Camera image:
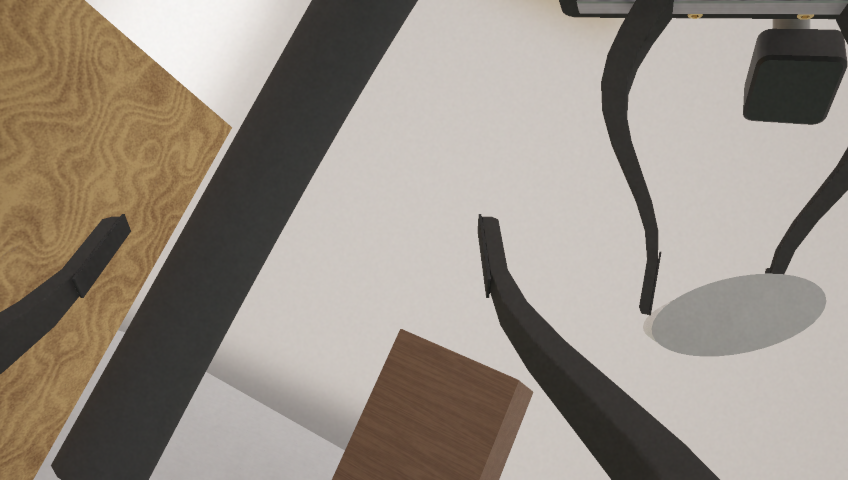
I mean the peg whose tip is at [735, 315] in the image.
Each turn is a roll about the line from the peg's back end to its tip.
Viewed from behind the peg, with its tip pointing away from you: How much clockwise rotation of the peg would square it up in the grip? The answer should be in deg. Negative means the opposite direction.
-26

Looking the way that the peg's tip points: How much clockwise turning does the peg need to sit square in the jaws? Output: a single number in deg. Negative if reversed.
-26

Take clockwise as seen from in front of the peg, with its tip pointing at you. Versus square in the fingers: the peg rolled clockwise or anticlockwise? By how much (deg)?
Anticlockwise, 26°

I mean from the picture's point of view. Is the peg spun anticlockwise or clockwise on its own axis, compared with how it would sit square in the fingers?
Anticlockwise
